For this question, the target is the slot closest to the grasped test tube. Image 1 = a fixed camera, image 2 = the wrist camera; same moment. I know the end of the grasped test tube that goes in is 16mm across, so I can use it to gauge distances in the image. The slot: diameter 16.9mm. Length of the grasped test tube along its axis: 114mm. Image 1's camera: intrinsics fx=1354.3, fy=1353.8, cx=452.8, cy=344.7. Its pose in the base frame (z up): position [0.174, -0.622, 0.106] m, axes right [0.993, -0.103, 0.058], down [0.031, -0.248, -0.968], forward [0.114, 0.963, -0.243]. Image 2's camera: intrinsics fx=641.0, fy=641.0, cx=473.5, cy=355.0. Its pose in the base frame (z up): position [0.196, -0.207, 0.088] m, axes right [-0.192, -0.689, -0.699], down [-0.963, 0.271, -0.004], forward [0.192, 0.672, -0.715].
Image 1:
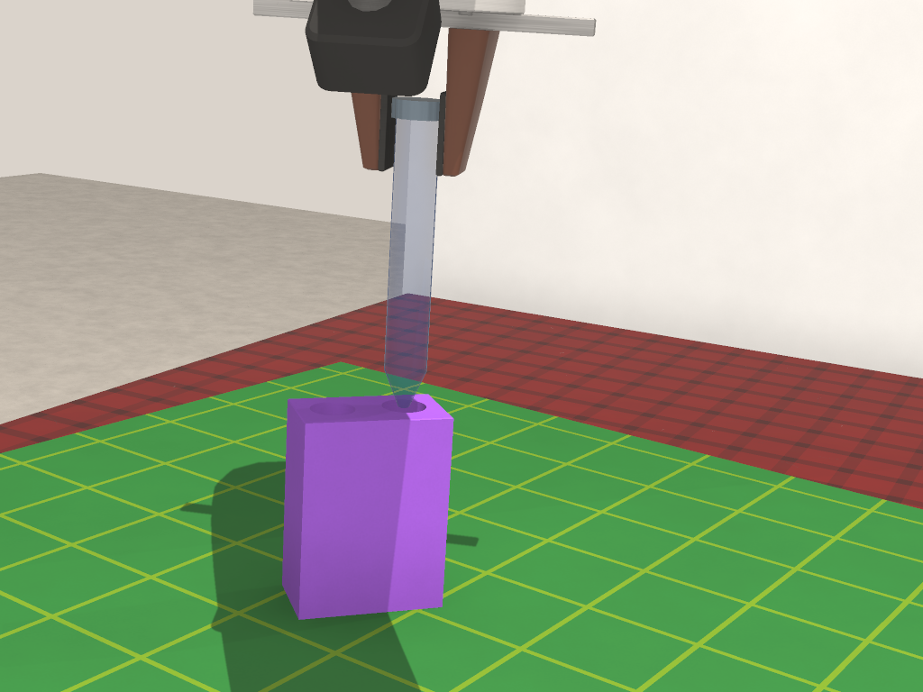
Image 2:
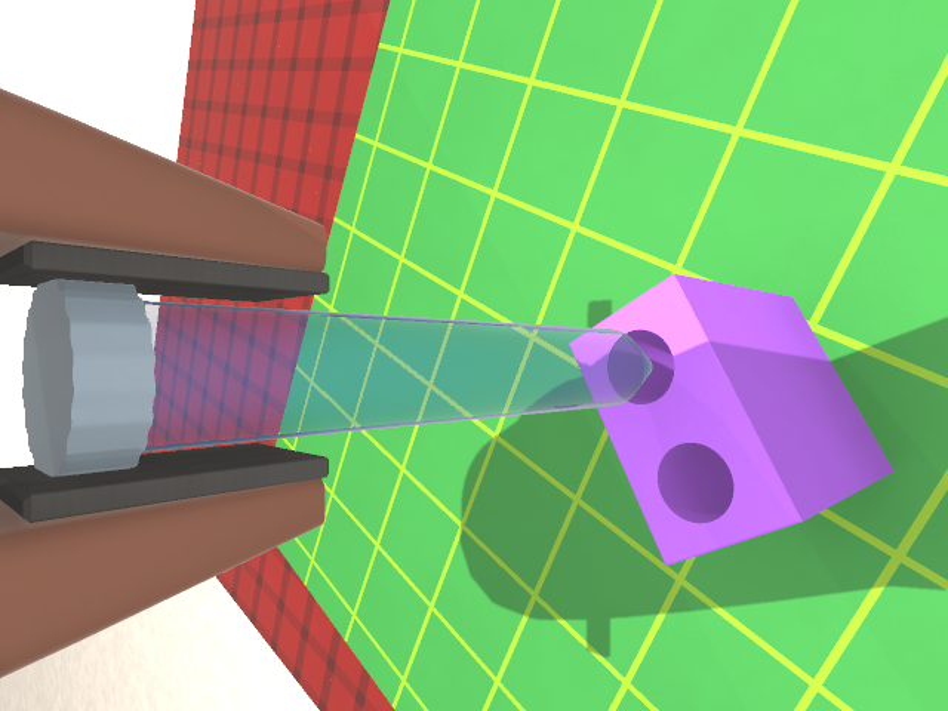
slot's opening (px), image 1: [404, 406]
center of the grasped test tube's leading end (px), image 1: [403, 406]
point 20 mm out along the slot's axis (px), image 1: [406, 354]
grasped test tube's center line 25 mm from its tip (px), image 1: [406, 342]
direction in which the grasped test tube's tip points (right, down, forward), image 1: [-0.06, 0.97, 0.24]
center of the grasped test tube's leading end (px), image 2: [644, 366]
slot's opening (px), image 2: [639, 367]
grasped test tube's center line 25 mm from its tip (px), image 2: [579, 368]
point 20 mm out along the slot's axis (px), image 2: [588, 368]
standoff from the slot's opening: 0 mm
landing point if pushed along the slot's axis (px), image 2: [644, 366]
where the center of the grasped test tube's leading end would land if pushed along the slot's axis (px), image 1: [403, 407]

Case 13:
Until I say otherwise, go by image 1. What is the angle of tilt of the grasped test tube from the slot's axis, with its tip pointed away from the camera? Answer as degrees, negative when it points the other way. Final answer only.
0

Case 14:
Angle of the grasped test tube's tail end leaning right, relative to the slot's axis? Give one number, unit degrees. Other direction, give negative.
0

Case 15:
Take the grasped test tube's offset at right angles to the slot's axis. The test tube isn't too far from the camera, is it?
No, it isn't.

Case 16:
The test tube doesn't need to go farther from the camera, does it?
Yes, it does.
